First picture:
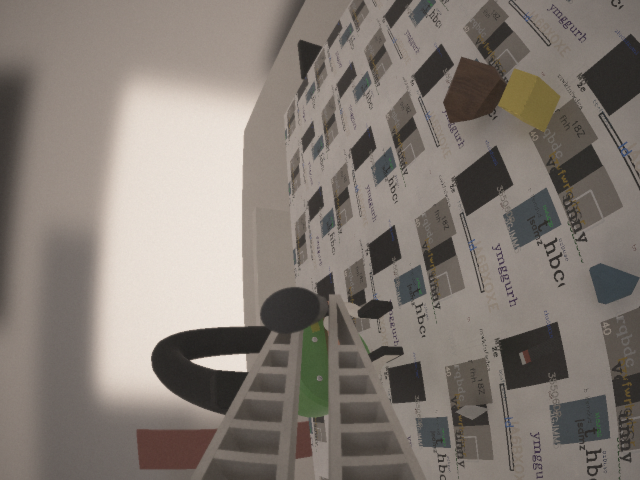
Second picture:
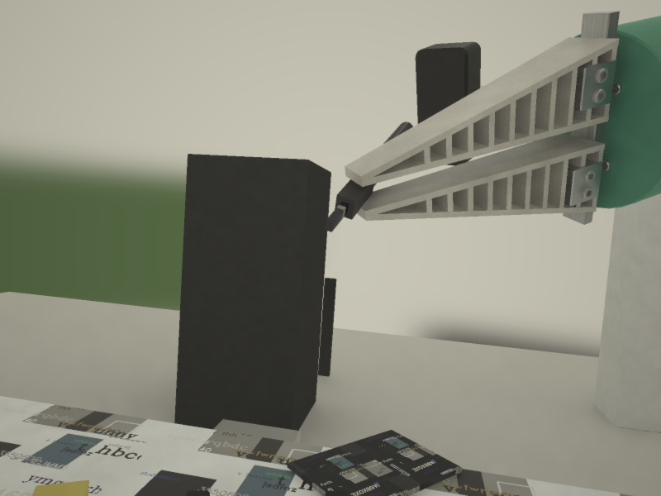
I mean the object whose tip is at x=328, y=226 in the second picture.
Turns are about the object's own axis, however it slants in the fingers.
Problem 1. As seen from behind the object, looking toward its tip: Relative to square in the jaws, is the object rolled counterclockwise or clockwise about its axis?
counterclockwise
